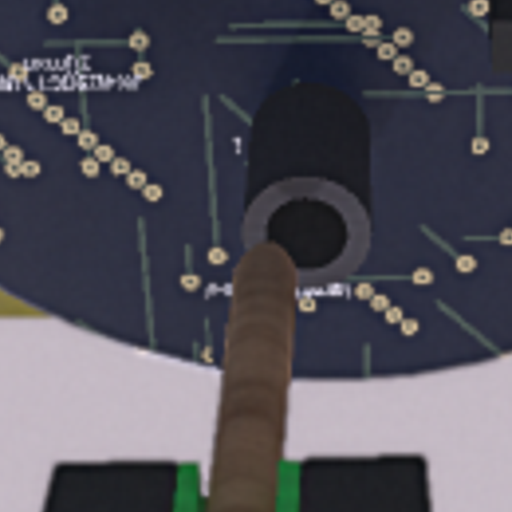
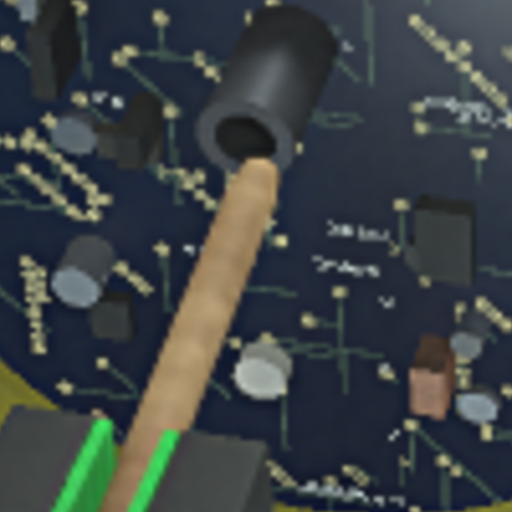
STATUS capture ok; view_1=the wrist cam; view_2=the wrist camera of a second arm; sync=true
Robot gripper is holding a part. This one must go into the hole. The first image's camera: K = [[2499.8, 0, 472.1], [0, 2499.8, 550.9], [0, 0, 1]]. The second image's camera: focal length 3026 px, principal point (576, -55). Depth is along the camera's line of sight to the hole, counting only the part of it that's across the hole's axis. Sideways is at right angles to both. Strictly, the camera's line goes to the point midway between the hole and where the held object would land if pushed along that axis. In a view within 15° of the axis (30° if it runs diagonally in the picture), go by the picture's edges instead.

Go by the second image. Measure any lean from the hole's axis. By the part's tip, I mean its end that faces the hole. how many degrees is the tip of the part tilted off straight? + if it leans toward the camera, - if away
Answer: +6°
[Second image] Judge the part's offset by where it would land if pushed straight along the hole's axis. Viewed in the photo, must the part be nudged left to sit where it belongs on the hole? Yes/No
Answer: Yes
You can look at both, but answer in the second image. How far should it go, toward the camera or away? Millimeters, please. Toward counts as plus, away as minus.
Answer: -1.1 mm
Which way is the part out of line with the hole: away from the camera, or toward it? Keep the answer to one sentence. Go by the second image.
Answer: It is out of line toward the camera.
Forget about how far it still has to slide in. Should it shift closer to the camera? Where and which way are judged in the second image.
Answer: No
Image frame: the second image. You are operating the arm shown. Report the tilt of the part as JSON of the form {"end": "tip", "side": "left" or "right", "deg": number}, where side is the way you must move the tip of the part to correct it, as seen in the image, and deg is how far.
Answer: {"end": "tip", "side": "right", "deg": 3}
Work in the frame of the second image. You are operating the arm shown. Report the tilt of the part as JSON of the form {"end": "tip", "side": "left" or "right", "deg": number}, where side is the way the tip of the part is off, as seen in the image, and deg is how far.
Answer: {"end": "tip", "side": "left", "deg": 3}
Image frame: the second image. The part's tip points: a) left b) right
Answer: a
